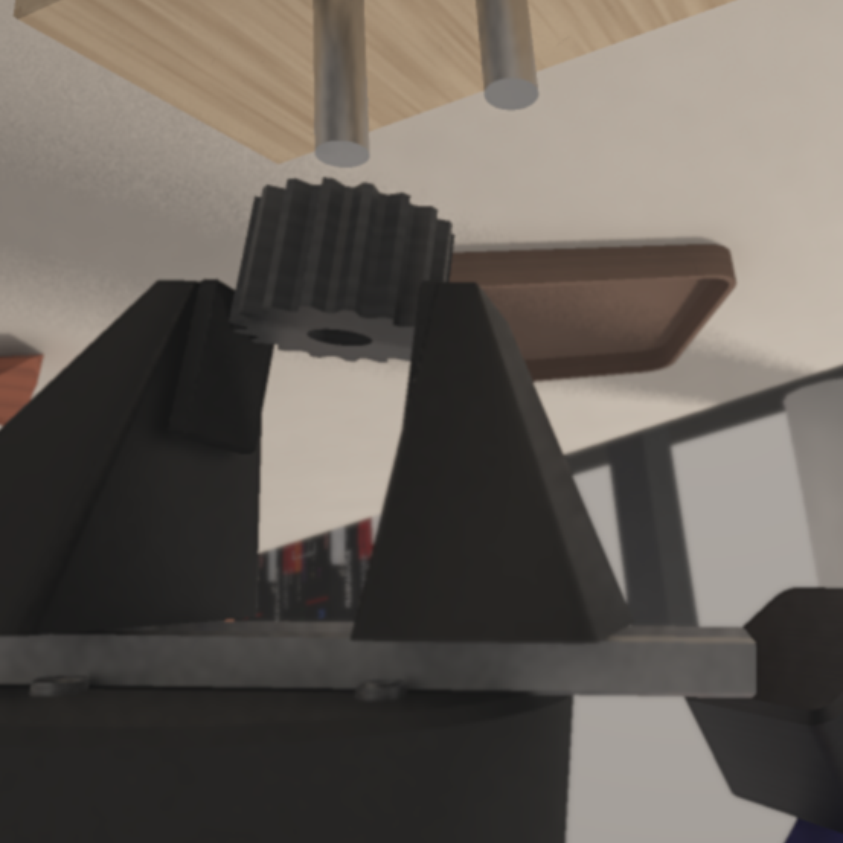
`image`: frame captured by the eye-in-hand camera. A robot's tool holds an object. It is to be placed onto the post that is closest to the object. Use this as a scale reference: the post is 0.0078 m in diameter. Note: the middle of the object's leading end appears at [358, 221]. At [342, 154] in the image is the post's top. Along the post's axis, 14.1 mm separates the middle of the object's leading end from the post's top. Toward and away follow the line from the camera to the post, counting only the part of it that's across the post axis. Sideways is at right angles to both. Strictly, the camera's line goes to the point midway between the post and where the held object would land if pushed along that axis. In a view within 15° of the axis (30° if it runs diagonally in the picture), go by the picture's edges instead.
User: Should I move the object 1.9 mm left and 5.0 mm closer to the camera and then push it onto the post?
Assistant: Not yet. That move goes the wrong way. Swing the object's rear end 9° right and 4° closer to the camera, pivoting on its leading end. Shift the object 1.9 mm left and 5.0 mm farther from the camera. Then guide it straight on.
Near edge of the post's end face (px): [342, 140]
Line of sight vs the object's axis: 67°
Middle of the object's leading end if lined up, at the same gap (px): [344, 236]
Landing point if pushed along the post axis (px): [355, 137]
